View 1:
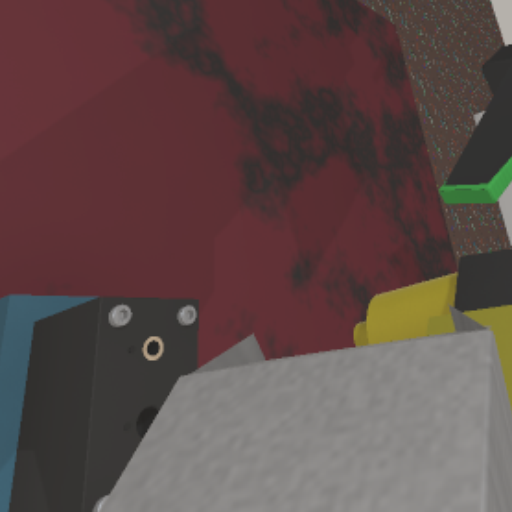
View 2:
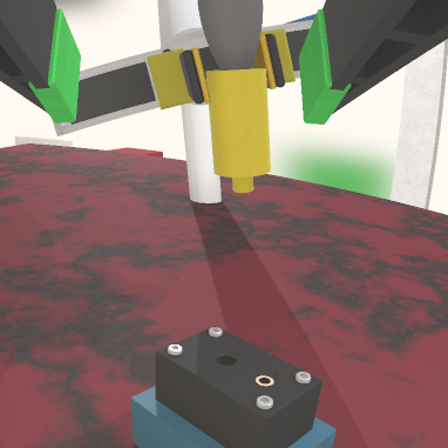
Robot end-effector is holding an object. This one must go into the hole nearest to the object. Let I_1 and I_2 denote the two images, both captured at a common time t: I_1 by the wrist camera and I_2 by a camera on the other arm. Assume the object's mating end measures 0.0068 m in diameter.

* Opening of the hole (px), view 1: [150, 422]
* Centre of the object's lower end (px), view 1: [359, 336]
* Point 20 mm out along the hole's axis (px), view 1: [209, 401]
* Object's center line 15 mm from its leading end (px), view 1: [411, 322]
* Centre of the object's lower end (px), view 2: [243, 190]
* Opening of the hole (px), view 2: [226, 359]
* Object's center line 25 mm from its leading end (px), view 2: [238, 114]
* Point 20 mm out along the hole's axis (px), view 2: [230, 313]
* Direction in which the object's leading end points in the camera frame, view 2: [0.09, 0.86, 0.51]
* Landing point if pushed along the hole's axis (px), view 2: [229, 365]
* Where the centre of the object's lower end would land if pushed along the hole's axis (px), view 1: [156, 406]

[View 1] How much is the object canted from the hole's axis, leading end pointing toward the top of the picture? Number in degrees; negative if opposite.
3.3

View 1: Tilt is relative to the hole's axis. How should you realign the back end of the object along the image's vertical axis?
Tilt it up

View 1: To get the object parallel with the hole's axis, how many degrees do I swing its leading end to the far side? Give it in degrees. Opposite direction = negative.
6.5

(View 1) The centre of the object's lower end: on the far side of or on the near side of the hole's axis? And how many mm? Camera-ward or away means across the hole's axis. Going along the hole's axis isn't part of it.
Far side, 2.4 mm
